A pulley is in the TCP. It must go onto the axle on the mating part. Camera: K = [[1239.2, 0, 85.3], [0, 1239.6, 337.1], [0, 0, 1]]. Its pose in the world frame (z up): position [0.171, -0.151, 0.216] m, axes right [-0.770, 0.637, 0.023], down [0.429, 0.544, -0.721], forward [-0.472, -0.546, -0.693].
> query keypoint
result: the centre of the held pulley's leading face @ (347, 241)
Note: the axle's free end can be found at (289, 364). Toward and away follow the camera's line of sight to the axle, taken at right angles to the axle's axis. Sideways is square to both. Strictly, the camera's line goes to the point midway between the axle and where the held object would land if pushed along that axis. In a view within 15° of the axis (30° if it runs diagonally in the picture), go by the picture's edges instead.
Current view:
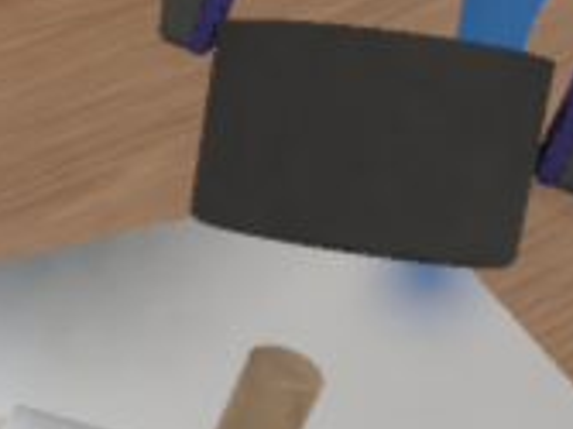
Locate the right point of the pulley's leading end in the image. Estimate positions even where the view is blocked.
(514, 266)
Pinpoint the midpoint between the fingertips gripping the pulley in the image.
(368, 111)
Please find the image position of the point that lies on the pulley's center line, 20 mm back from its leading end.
(380, 56)
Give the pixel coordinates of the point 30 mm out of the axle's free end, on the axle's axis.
(402, 122)
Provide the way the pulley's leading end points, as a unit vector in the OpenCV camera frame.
[-0.13, 0.98, 0.18]
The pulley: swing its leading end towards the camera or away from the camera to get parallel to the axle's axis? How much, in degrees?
away, 15 deg
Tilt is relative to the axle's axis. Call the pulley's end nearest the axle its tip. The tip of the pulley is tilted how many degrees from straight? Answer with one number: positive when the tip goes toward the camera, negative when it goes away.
+15°
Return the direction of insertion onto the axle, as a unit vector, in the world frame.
[0.37, 0.00, -0.93]
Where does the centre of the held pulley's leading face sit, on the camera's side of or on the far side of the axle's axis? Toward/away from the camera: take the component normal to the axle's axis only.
far side
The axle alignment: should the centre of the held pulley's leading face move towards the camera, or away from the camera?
towards
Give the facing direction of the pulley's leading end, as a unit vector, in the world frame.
[0.44, 0.35, -0.83]
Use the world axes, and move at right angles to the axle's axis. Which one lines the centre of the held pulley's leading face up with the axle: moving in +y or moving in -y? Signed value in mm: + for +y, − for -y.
1
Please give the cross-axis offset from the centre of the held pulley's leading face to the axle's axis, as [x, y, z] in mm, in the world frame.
[2.7, 1.4, 1.1]
